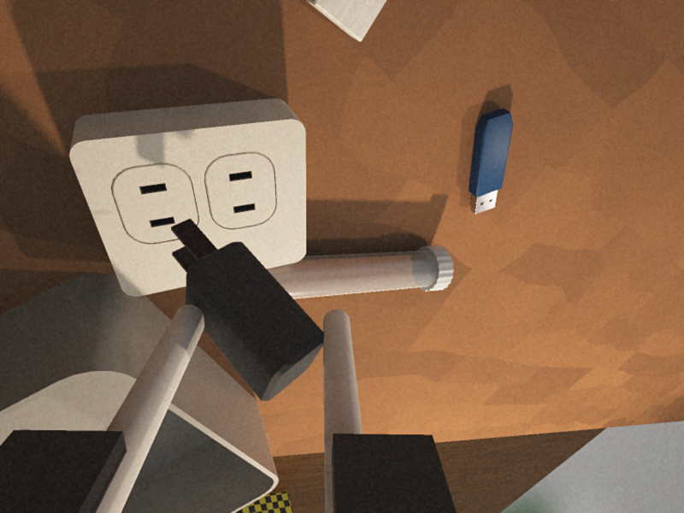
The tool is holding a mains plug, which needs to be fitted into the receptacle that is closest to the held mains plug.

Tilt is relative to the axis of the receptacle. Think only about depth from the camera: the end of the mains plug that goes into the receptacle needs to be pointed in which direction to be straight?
Away from the camera

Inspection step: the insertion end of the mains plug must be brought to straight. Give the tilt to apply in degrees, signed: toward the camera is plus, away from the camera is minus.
-20°

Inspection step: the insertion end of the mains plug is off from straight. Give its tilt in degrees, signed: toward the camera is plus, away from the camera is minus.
20°

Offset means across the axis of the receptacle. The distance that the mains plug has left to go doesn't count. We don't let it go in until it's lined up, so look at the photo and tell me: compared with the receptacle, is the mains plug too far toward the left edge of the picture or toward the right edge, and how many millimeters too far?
Toward the right edge, 5.0 mm

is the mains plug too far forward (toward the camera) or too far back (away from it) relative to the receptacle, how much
too far back, 1.5 mm

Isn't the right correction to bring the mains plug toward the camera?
Yes

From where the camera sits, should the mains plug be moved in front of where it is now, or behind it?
in front

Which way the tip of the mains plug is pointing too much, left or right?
It points too much to the left.

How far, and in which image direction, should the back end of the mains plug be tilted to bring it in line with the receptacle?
25° to the left

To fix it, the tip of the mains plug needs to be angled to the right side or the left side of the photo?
It needs to be angled to the right side.

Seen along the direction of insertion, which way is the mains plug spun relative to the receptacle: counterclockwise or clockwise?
It's spun clockwise.

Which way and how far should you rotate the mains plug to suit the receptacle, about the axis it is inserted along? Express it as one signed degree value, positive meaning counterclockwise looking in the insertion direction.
+4°
